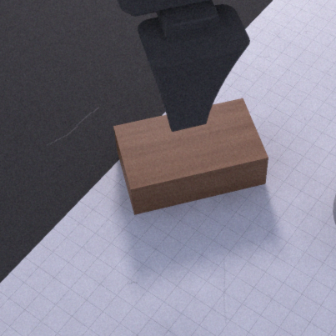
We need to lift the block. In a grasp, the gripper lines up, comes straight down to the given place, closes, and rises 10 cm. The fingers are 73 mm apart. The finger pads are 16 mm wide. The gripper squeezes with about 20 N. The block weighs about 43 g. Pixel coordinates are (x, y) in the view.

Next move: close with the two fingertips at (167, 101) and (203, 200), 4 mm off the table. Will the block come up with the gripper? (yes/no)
yes
